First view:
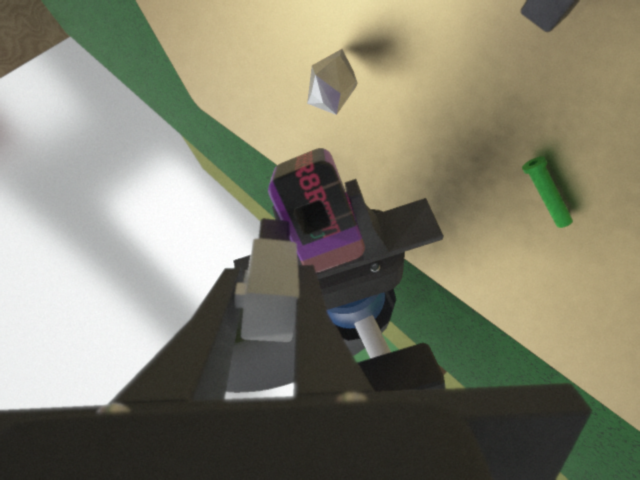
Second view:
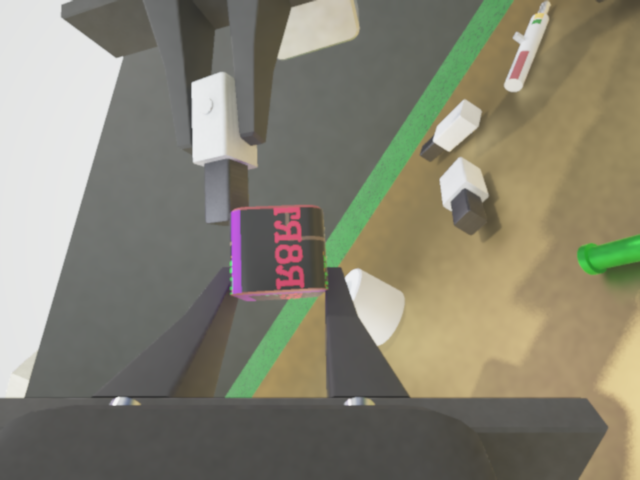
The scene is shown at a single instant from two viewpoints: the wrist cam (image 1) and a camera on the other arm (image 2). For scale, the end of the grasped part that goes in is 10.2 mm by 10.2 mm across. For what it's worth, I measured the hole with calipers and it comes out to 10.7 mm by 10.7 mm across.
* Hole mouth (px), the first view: (312, 217)
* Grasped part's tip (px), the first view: (273, 231)
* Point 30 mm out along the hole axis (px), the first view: (313, 258)
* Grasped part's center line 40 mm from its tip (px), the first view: (269, 309)
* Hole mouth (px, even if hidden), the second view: (274, 226)
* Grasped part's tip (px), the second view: (227, 223)
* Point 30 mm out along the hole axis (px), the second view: (270, 137)
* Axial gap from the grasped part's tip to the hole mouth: 2 mm
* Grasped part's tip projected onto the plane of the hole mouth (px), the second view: (227, 229)
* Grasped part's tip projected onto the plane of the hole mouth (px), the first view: (274, 228)
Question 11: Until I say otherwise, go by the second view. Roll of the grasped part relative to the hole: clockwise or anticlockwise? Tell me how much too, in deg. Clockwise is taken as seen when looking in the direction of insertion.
Clockwise, 31°
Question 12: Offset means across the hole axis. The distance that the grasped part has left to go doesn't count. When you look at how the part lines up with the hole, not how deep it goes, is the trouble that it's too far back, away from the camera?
Yes
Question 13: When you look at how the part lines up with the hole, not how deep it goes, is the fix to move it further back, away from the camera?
No
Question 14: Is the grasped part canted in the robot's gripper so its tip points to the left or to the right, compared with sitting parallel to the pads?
Left
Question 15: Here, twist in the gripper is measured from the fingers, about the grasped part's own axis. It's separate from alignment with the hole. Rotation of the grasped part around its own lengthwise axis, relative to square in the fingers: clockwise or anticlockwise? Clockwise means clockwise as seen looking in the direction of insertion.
Clockwise
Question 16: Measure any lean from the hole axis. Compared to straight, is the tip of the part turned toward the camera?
No
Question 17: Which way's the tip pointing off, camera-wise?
Away from the camera.
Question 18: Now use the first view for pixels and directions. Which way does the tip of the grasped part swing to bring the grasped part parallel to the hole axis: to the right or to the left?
Right
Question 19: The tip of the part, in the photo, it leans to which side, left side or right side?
left
